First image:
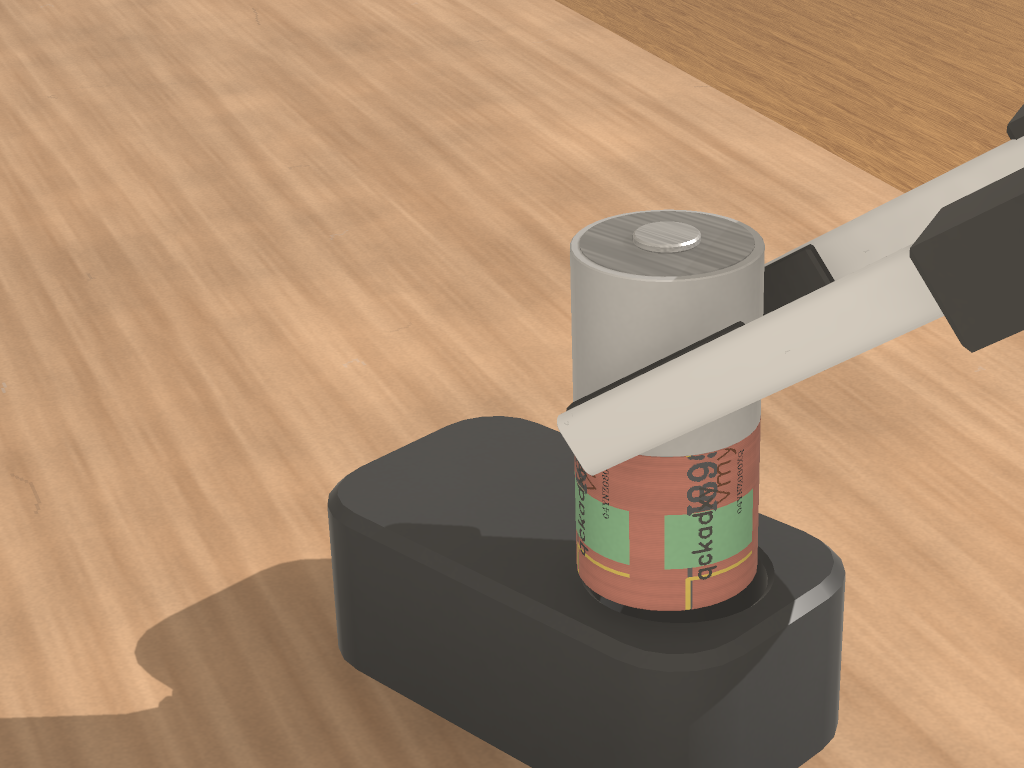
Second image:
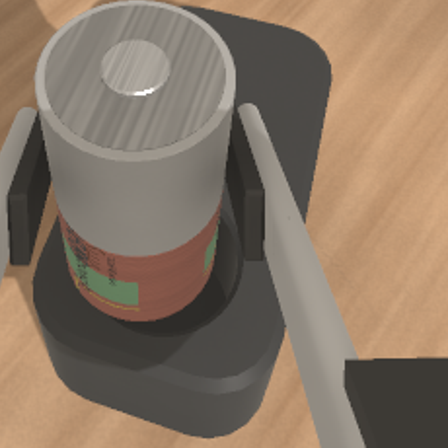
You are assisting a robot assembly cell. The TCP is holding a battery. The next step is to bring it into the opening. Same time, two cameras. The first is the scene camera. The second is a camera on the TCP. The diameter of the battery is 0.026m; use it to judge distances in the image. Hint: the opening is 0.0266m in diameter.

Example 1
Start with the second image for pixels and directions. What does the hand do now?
Move the battery 4.0 mm to the right. Then guide it straight in.
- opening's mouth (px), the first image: (676, 570)
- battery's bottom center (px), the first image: (666, 565)
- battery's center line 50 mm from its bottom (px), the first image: (666, 241)
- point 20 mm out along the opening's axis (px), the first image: (677, 449)
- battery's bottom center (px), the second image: (140, 246)
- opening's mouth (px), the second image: (163, 254)
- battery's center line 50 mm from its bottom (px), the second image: (135, 71)
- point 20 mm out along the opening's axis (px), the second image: (164, 199)
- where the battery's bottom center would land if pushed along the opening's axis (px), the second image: (141, 254)
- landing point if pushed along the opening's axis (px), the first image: (666, 583)
